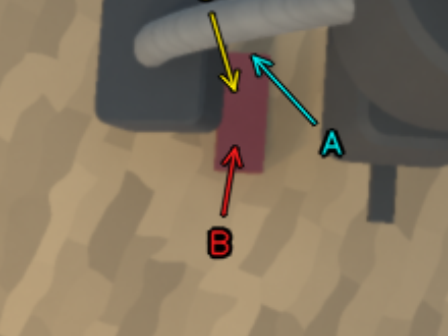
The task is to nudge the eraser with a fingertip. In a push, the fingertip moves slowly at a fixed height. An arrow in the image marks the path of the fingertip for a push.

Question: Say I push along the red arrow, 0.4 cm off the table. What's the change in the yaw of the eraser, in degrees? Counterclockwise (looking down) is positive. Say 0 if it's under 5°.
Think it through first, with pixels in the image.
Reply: The push goes from (223, 214) to (235, 148).
In the image, it goes mostly up.
The center of mass is at (241, 113).
The push's line passes through the center of mass.
Pushing up, through the center of mass, slides it with almost no turn.
Answer: 0
